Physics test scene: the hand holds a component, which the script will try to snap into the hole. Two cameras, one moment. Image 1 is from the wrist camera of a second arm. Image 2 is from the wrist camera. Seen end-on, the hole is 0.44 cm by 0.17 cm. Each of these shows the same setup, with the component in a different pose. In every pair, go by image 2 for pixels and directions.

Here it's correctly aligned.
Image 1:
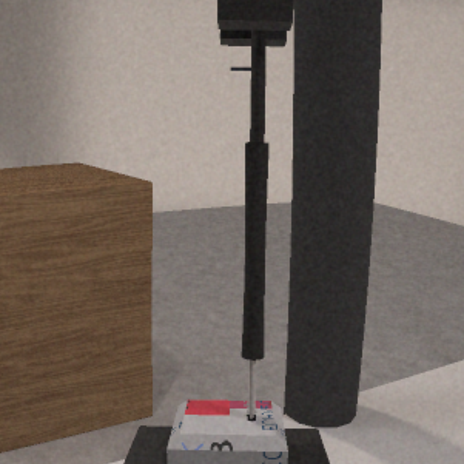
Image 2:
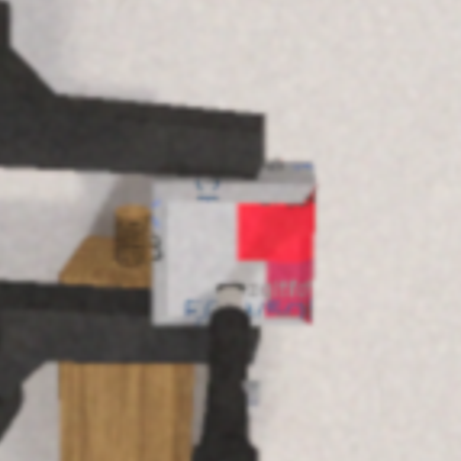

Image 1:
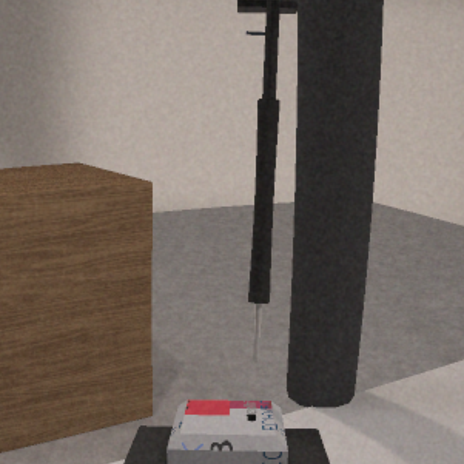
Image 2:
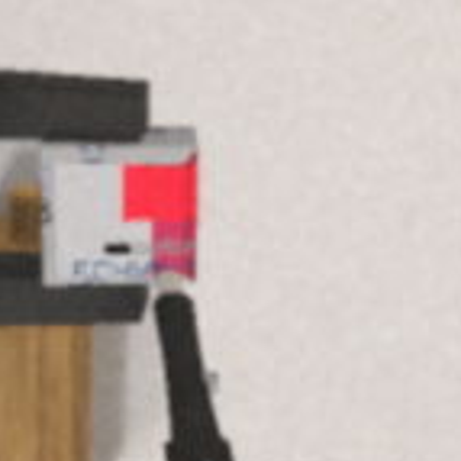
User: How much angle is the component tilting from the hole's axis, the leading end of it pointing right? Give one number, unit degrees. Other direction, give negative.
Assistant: -2
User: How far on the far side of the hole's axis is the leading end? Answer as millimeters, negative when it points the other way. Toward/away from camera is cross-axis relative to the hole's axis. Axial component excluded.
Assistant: 0.7
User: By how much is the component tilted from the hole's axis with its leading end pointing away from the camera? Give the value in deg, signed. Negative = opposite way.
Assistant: -2

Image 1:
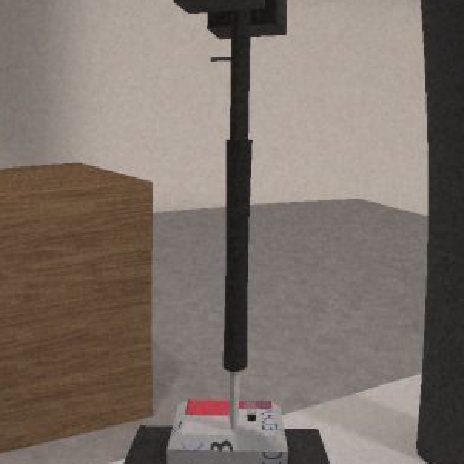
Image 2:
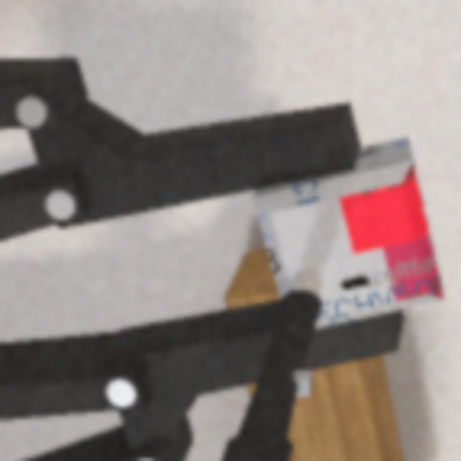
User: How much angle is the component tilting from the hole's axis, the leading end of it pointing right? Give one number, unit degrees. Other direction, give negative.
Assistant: 5
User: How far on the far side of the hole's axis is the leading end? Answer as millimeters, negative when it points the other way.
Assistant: -1.8
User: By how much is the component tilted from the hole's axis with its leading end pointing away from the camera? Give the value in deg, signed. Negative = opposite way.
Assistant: -1

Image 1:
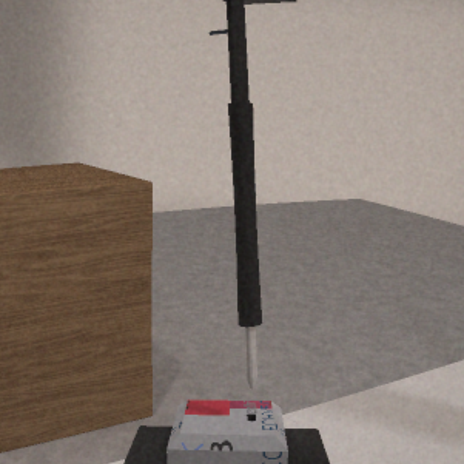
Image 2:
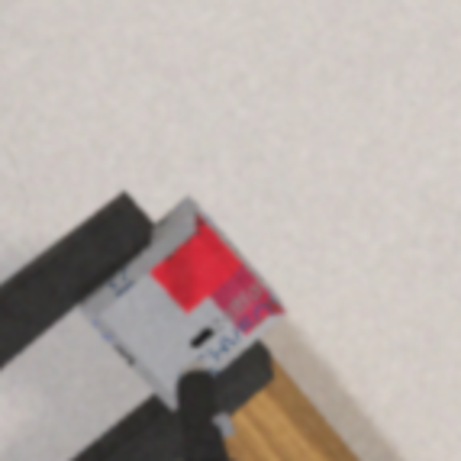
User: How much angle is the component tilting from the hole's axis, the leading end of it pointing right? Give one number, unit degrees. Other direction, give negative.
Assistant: 1
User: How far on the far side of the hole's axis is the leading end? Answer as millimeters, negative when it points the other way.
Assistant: 1.3
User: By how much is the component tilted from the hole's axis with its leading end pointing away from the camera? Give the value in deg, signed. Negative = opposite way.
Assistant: 3

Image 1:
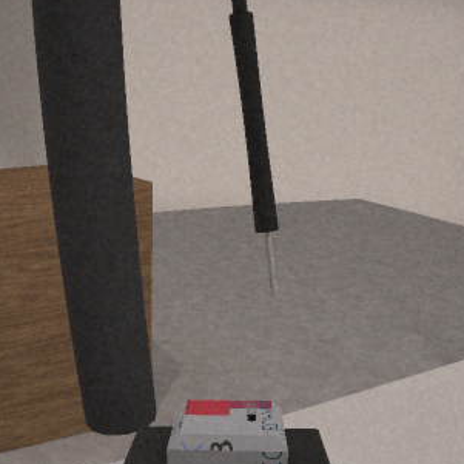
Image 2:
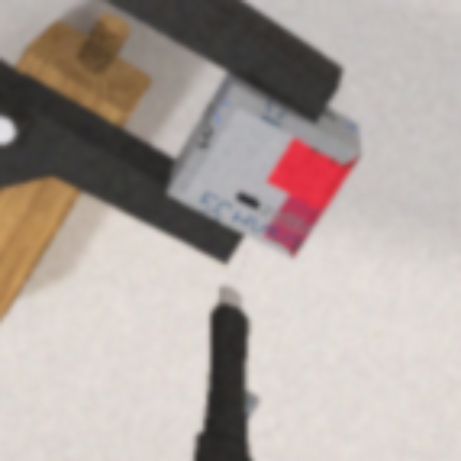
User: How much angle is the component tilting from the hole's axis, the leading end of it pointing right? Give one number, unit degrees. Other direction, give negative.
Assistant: -1
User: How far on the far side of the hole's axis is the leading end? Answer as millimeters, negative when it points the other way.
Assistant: 3.4
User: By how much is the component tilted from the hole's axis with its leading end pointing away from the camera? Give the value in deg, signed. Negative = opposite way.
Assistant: 8

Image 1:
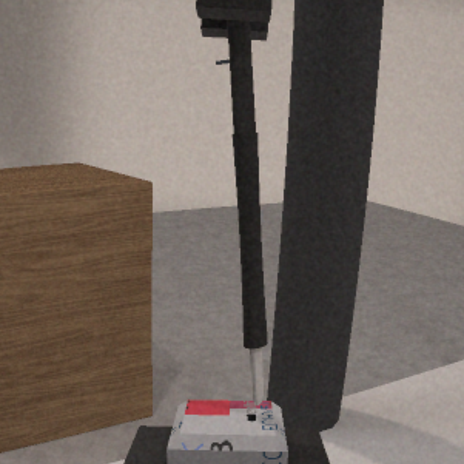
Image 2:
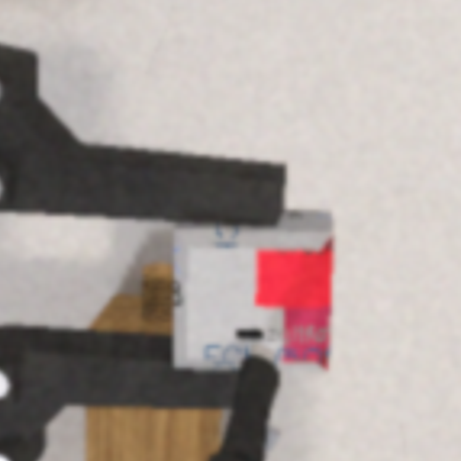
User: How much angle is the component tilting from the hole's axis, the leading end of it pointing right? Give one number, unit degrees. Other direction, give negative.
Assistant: 2
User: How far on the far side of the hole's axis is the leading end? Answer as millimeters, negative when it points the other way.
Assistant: 1.3
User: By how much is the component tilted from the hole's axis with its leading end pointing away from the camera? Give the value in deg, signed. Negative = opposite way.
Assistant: 4
